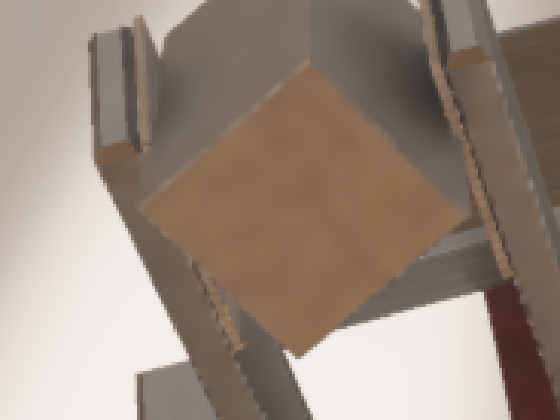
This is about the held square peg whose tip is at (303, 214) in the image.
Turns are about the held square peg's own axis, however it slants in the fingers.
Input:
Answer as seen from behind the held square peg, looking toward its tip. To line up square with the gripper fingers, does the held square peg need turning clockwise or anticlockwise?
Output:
Anticlockwise
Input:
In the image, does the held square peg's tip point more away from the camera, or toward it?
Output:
Toward
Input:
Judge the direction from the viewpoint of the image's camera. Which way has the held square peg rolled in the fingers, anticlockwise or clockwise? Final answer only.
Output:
Anticlockwise
